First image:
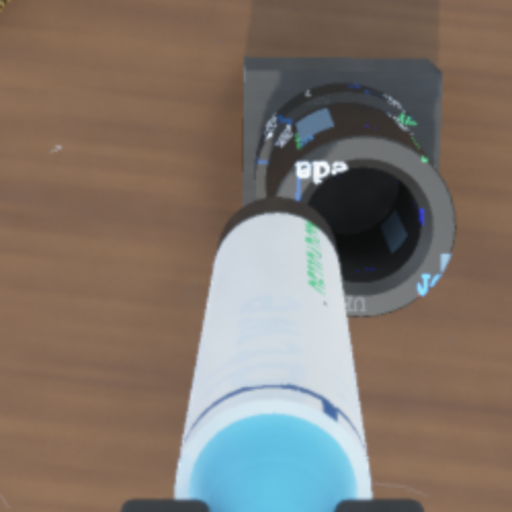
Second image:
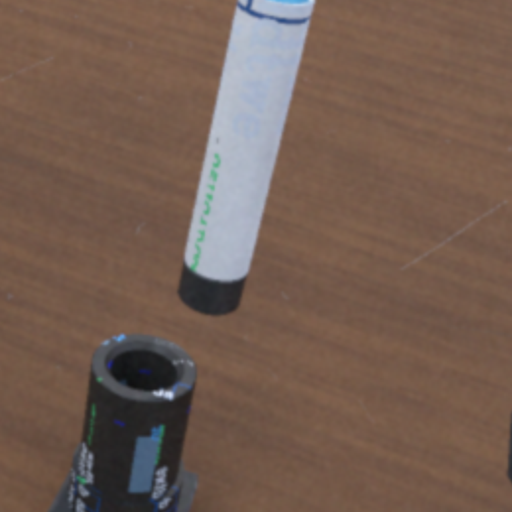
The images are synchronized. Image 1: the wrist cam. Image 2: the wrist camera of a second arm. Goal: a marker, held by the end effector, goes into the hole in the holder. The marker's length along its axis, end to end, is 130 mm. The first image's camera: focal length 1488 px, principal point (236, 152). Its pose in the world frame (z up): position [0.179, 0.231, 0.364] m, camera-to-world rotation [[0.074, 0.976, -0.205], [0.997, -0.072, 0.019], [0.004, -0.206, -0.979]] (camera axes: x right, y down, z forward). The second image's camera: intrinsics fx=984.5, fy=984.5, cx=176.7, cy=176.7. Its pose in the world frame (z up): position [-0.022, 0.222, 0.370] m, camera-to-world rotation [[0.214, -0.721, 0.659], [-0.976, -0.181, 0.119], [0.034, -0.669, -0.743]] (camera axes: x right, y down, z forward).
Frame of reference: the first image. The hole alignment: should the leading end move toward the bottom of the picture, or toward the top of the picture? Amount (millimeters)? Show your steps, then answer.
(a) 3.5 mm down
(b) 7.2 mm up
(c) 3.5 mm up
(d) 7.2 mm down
Leading end at (276, 253), hole at (363, 227)
Gap along the axis ≈ 32.8 mm
Pushed straight in, it lands at (272, 209)
Its miss has a component of 18.8 px toward the top of the picture
Scale that way ≈ 5.4 px/mm
Offset = 18.8 / 5.4 = 3.5 mm
Answer: a
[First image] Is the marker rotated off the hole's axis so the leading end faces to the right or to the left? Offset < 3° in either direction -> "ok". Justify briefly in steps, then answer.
Leading end at (276, 253)
50 mm back along its center line: (275, 350)
If it were straight, that would be at (287, 351)
The difference has a component of 12.1 px to the left
At about 7.95 px/mm, that's 12.1 / 7.95 = 1.5 mm
Its tail end leans asin(1.5 / 50) = 2° that way, so its leading end points to the right
Answer: ok
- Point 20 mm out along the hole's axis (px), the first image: (372, 255)
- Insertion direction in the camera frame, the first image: [0.00, -0.18, 0.98]
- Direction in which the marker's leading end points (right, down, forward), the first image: [0.03, -0.18, 0.98]
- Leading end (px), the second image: (208, 298)
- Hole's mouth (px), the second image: (144, 365)
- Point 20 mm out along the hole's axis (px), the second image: (152, 313)
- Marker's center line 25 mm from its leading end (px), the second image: (224, 226)
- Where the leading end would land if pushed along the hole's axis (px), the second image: (191, 386)
